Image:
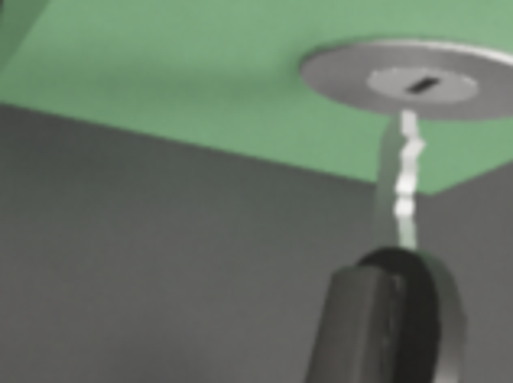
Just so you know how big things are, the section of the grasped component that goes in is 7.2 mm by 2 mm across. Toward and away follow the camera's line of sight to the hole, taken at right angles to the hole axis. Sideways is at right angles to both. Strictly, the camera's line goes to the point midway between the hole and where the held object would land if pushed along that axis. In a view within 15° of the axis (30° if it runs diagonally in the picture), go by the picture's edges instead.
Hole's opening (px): (422, 85)
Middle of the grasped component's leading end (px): (404, 114)
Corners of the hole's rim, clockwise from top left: (400, 91), (426, 75), (444, 79), (418, 94)
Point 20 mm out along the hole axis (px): (400, 234)
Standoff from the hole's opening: 2.8 mm
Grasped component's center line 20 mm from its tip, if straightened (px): (382, 260)
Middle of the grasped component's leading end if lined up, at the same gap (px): (419, 105)
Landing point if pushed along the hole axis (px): (407, 94)
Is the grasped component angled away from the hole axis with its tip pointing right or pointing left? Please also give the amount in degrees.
Left, 4 degrees
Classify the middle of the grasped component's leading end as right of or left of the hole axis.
Left
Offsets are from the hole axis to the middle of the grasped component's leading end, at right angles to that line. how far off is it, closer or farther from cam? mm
farther, 4.1 mm
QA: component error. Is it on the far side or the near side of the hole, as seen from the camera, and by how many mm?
Far side, 4.1 mm
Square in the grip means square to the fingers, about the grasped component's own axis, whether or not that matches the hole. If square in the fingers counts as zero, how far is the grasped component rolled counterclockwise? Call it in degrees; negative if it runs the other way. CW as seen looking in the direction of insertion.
24
